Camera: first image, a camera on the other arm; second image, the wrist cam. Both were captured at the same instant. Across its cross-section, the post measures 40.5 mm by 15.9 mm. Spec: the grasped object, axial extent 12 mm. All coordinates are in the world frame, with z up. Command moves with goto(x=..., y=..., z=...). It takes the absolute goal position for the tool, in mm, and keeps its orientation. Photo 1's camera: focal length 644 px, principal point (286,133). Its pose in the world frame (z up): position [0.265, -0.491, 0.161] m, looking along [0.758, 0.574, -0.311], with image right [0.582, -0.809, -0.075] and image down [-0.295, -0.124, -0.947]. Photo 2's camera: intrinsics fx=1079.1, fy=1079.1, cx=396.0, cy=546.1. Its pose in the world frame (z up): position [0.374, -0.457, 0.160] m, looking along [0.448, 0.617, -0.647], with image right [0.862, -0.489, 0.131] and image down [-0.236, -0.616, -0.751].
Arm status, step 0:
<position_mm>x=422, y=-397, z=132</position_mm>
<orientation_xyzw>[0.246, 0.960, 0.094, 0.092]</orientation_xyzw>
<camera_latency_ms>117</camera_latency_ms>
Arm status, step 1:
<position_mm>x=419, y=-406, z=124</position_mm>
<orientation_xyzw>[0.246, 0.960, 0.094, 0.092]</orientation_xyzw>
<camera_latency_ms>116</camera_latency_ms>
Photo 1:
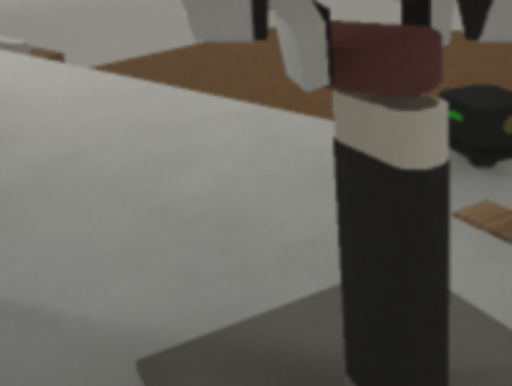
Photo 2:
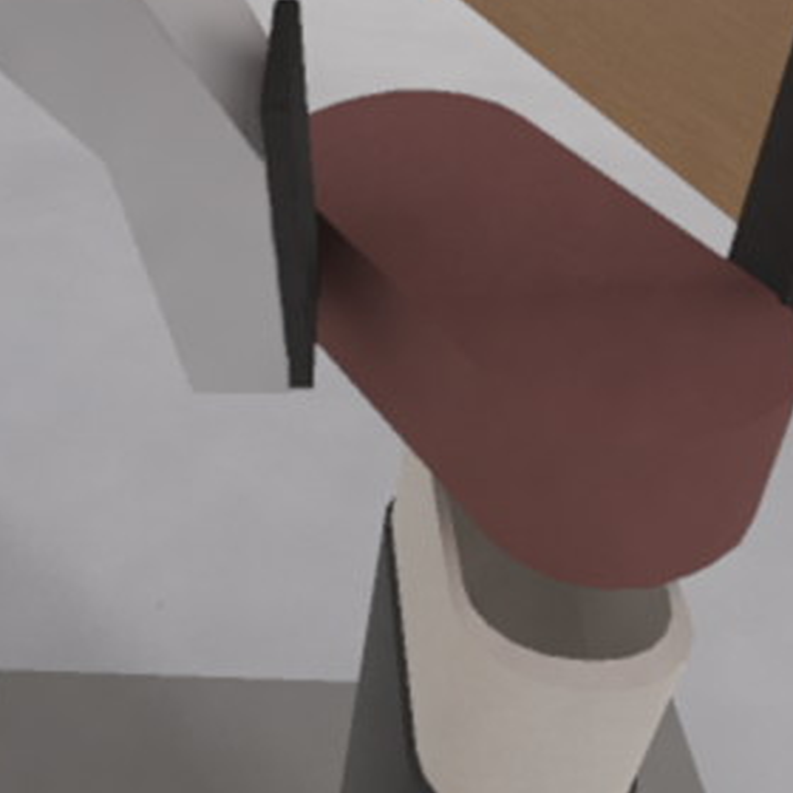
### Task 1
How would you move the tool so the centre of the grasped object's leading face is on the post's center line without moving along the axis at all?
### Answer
goto(x=419, y=-413, z=124)
